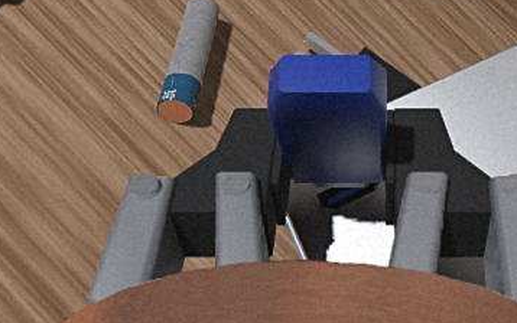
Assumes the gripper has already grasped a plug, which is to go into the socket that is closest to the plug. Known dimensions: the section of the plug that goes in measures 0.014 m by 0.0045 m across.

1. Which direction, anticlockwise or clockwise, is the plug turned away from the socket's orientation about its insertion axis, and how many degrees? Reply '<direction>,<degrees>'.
clockwise,26
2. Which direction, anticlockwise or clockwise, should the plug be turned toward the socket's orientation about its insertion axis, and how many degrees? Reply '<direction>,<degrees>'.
anticlockwise,26
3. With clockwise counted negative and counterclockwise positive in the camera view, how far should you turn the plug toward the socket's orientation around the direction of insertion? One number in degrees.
+26°
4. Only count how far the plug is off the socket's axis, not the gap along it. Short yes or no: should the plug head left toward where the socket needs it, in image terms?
No
